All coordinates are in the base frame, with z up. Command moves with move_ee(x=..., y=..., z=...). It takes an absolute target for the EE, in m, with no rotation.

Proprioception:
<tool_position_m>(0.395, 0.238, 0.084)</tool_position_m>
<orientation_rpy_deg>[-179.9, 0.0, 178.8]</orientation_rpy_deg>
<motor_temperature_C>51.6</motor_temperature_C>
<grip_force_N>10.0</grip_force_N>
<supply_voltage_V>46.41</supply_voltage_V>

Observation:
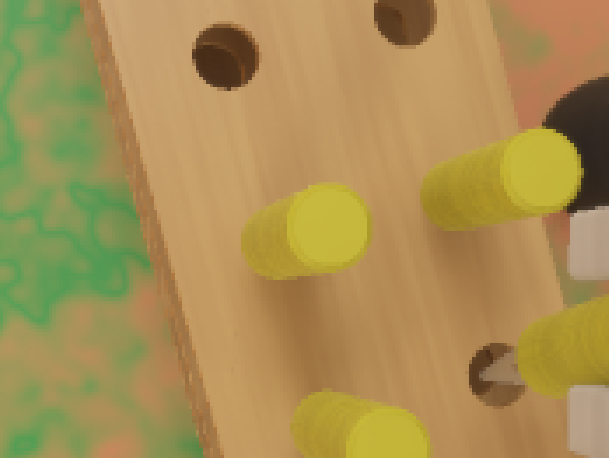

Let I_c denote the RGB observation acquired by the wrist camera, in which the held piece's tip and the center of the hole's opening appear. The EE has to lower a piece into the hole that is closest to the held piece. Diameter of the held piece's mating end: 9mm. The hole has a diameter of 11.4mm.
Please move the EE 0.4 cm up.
move_ee(x=0.395, y=0.238, z=0.088)
